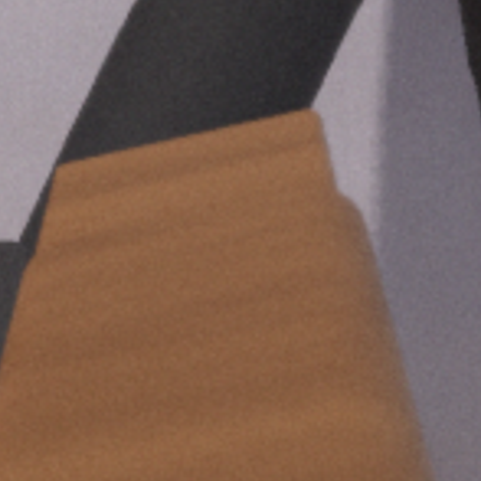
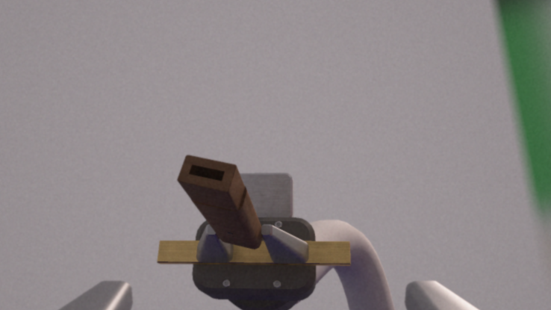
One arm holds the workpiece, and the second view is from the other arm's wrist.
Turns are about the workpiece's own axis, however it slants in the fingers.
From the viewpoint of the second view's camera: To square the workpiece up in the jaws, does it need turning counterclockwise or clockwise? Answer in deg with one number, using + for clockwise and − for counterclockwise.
-13.1
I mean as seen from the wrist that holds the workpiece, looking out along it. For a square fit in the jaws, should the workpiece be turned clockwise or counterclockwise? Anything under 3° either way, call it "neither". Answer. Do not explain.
Clockwise
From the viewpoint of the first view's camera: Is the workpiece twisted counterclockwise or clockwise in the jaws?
Counterclockwise
